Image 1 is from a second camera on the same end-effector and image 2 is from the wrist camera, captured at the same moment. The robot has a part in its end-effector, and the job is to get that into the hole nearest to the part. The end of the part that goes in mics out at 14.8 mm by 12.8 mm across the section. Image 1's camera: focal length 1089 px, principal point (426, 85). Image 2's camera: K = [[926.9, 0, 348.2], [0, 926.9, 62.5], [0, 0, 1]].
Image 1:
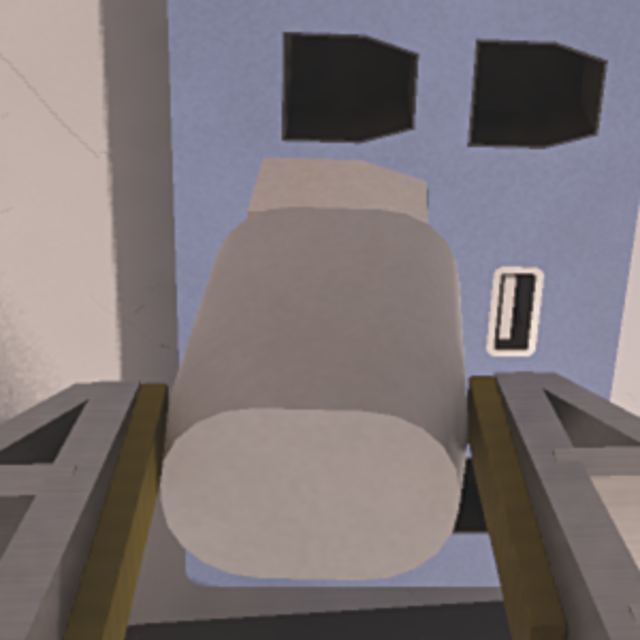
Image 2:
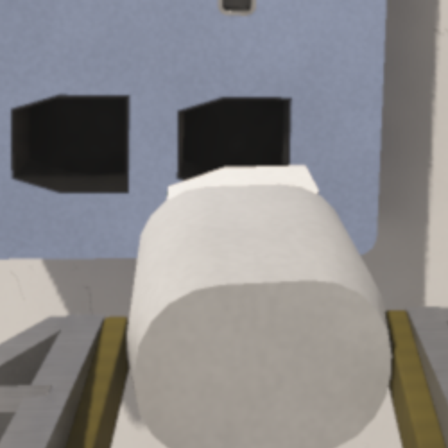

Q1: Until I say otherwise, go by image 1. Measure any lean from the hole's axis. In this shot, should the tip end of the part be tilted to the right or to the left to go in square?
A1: It should be tilted to the left.

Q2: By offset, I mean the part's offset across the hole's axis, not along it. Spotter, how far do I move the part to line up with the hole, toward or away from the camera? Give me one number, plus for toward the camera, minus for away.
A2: -1.0 mm

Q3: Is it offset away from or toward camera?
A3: Toward

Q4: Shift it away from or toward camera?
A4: Away
